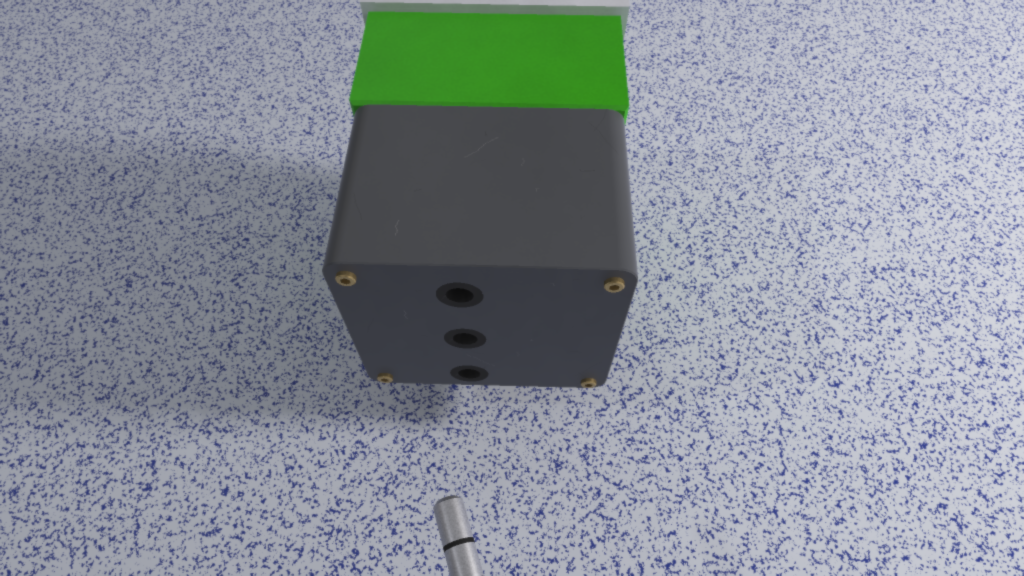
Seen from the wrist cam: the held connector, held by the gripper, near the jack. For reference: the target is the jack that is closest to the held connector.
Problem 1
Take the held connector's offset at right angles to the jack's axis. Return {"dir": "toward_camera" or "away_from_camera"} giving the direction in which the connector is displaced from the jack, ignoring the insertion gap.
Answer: {"dir": "away_from_camera"}

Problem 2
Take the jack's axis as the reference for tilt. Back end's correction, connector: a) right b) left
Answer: b

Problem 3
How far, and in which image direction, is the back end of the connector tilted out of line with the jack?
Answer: 19° to the right

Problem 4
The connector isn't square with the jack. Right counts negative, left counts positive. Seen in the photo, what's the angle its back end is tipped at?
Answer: -19°

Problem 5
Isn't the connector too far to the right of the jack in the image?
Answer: Yes
